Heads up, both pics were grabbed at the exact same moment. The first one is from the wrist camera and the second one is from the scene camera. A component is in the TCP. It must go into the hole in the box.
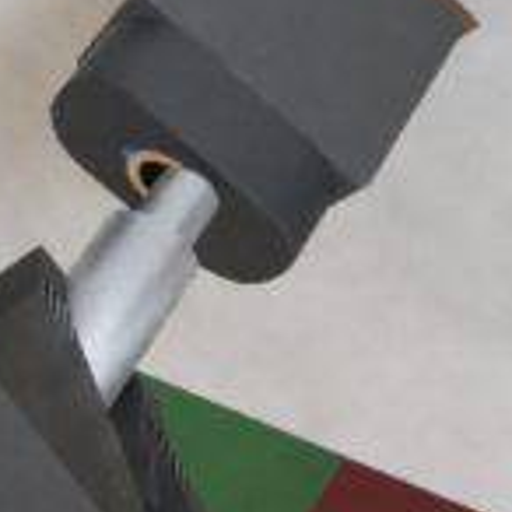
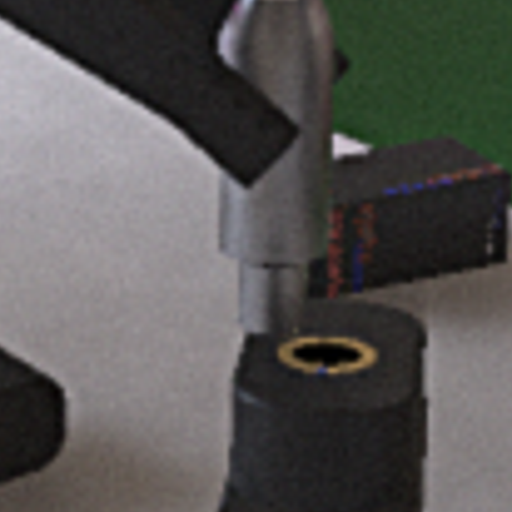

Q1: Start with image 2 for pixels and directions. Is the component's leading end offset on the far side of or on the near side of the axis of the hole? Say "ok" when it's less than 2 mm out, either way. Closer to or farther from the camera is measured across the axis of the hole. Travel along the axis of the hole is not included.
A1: far side
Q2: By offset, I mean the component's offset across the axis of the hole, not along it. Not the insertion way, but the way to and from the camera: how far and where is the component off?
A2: 3.2 mm too far from the camera
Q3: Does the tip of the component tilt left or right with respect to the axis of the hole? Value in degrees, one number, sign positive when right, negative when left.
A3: 0
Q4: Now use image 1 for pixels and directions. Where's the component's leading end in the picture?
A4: (194, 185)
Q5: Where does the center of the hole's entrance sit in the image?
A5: (165, 183)
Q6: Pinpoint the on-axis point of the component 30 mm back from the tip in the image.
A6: (98, 323)
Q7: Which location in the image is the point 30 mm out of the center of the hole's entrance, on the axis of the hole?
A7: (71, 316)
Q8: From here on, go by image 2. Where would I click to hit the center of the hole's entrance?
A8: (326, 354)
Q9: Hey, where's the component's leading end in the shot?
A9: (271, 331)
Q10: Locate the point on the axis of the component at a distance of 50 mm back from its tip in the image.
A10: (279, 17)
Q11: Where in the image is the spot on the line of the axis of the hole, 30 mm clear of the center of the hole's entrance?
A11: (332, 167)
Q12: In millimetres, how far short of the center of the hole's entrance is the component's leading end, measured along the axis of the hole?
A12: 2.2 mm
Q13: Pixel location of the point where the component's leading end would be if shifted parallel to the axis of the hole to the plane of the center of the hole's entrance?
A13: (270, 345)
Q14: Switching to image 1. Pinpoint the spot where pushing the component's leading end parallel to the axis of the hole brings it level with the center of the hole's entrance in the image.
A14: (201, 175)
